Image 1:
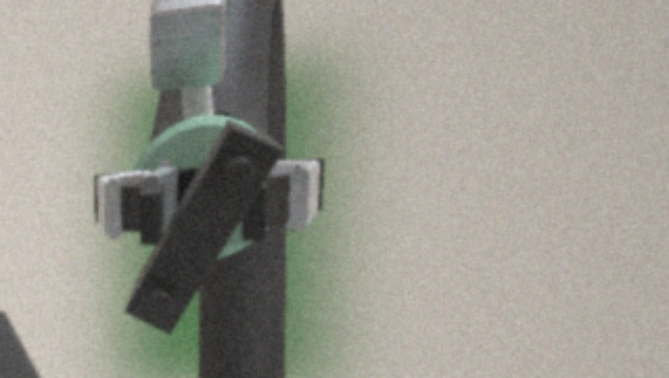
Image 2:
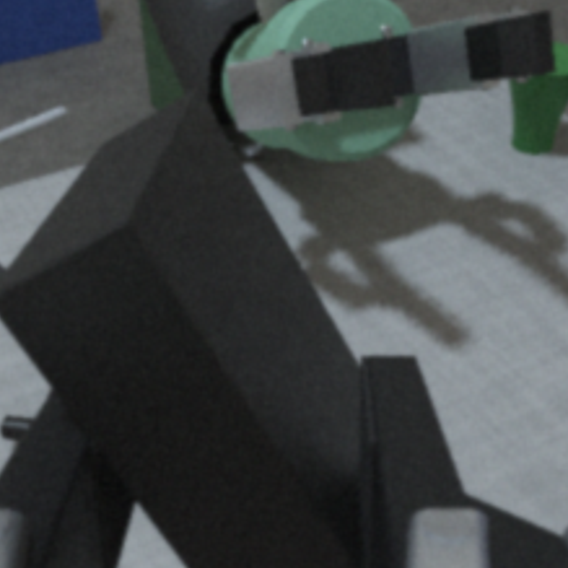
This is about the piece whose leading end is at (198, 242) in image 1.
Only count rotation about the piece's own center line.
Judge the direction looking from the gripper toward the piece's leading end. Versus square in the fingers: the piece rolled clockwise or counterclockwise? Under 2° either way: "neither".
counterclockwise
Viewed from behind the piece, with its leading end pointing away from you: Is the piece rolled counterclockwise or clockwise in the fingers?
counterclockwise
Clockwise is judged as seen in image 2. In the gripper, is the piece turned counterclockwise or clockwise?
counterclockwise
